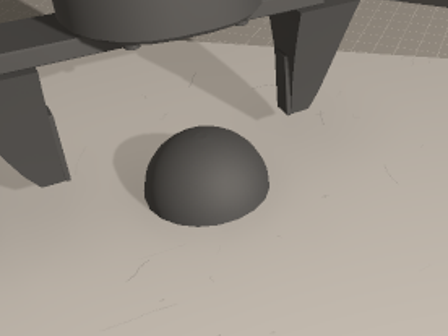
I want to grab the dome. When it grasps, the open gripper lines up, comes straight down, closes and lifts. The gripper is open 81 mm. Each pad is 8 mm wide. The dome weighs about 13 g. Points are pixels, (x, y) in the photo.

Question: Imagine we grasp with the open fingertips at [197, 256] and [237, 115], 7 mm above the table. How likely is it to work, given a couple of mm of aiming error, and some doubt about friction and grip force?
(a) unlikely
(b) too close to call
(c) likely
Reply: b
